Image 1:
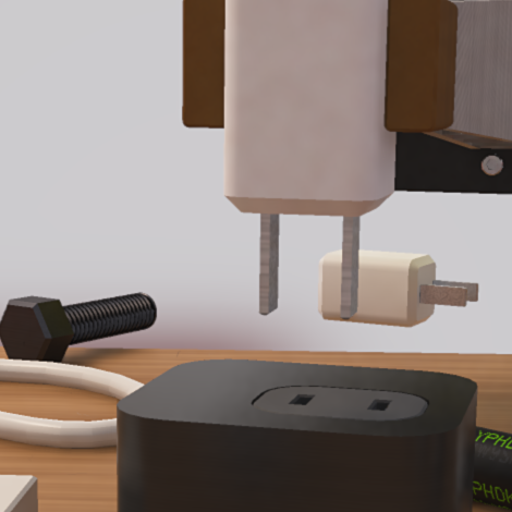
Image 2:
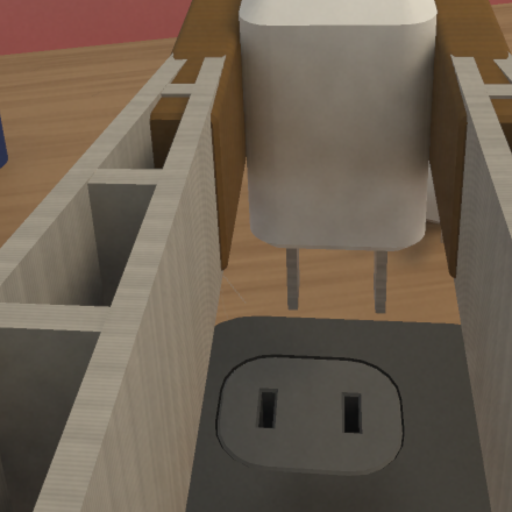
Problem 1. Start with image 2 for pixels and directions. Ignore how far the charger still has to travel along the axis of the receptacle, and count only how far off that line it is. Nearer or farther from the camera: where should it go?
nearer

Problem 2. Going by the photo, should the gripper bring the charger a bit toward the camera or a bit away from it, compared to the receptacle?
A bit toward the camera, 7.2 mm.

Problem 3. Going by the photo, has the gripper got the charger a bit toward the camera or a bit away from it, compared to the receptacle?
A bit away from the camera, 7.2 mm.

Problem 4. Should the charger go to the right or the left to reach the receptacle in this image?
The left

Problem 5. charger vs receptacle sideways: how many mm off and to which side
4.2 mm, right
